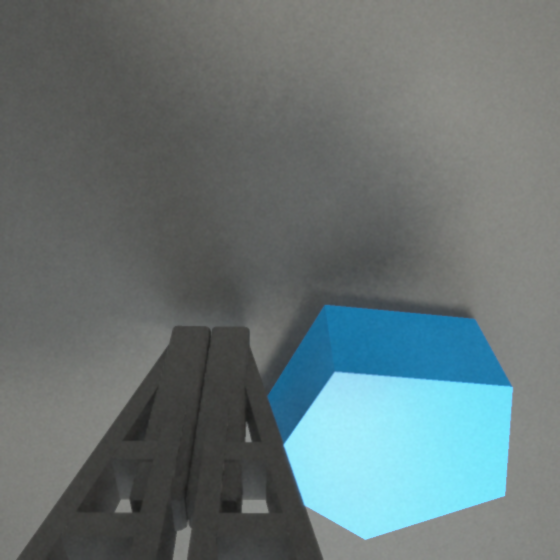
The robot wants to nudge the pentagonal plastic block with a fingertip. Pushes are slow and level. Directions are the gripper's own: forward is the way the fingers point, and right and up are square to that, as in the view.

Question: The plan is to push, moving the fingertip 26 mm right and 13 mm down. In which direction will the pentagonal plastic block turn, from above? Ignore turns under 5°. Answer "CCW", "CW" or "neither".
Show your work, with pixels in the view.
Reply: The push goes from [212, 340] to [338, 392].
In the view, it goes mostly right.
The center of mass is at [385, 422]. Projected to the push's height, it's at [381, 407].
The push's line passes through the center of mass.
Pushing right, through the center of mass, slides it with almost no turn.
Answer: neither
